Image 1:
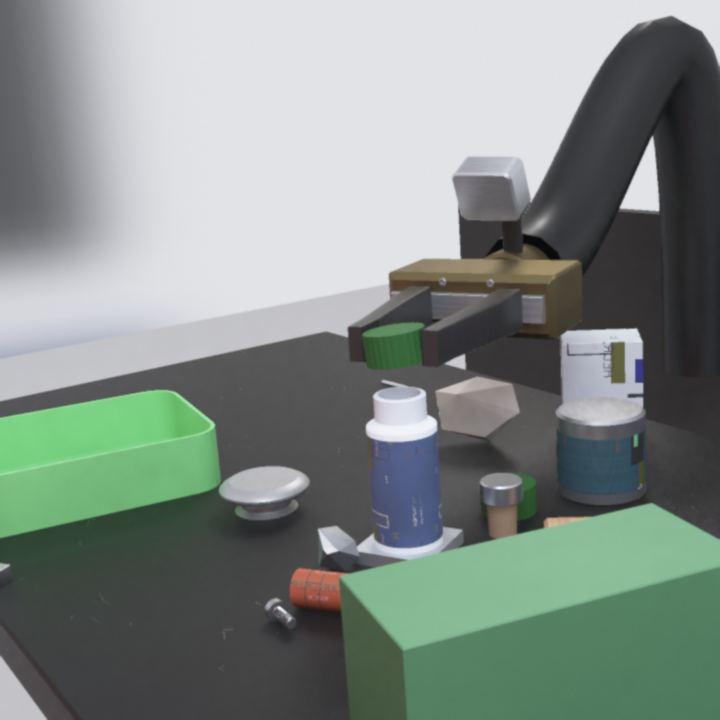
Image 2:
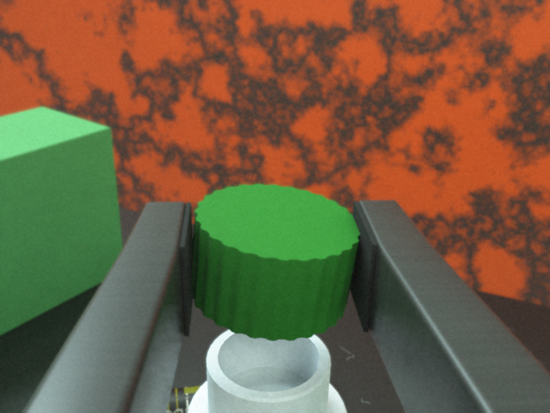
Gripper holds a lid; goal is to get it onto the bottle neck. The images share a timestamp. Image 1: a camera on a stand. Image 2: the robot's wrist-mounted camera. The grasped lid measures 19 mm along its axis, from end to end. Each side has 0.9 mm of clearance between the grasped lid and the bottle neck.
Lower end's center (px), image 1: [398, 362]
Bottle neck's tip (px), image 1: [399, 393]
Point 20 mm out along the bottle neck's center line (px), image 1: [397, 360]
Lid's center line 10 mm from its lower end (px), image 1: [395, 345]
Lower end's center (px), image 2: [268, 291]
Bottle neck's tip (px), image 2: [268, 355]
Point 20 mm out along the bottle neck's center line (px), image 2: [270, 287]
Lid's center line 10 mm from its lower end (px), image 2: [273, 254]
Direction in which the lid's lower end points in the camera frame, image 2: [-0.12, 0.90, 0.42]
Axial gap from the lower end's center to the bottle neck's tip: 19 mm
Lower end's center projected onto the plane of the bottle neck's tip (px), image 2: [267, 356]
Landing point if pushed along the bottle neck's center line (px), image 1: [400, 393]
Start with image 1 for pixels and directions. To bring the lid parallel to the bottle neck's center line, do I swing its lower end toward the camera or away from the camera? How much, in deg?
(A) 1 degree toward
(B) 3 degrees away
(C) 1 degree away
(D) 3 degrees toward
B
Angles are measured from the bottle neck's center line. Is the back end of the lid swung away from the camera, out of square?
Yes
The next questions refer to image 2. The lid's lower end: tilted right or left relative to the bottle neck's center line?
Left
